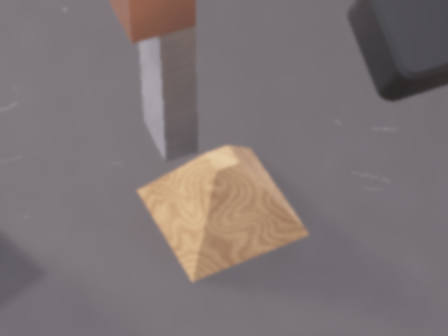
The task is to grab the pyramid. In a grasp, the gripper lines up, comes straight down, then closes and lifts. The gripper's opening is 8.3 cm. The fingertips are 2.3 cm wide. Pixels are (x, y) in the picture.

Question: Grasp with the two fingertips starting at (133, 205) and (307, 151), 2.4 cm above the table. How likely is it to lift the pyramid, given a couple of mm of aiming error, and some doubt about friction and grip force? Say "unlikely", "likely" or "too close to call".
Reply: too close to call
